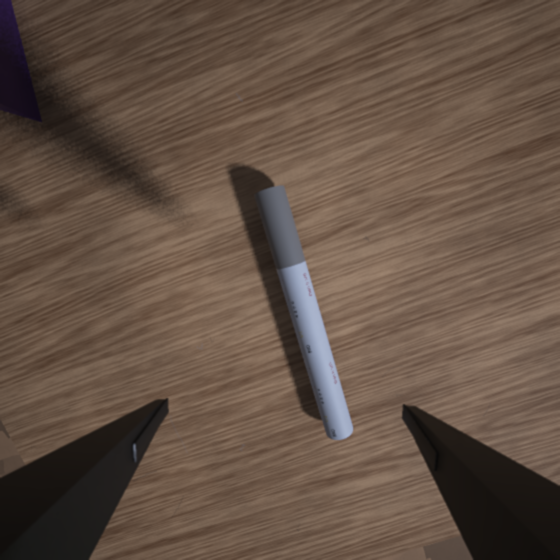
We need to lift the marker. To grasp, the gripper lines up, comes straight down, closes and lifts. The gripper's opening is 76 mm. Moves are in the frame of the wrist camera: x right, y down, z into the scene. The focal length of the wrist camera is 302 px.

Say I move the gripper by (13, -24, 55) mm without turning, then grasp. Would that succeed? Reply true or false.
false
